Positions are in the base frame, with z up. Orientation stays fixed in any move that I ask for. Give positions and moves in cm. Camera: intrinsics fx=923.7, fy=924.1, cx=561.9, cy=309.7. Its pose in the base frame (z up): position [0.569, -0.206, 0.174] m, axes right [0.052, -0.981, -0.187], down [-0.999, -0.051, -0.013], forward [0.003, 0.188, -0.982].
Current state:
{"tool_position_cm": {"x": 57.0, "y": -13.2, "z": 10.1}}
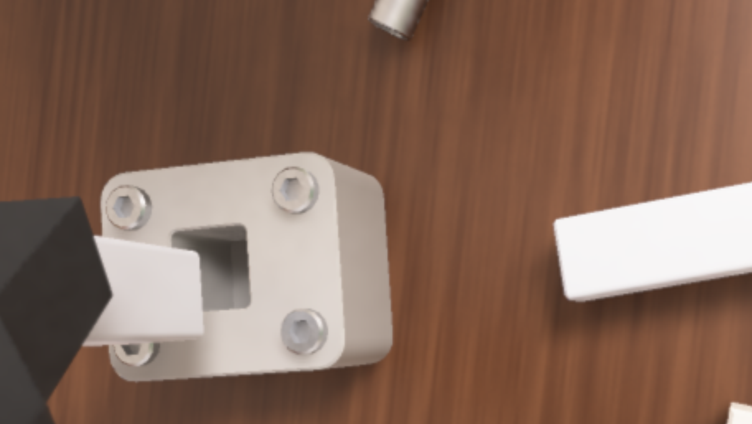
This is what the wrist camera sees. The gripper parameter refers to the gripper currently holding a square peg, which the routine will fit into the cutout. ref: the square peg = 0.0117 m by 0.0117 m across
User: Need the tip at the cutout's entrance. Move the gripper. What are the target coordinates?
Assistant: {"x": 57.4, "y": -13.2, "z": 9.0}
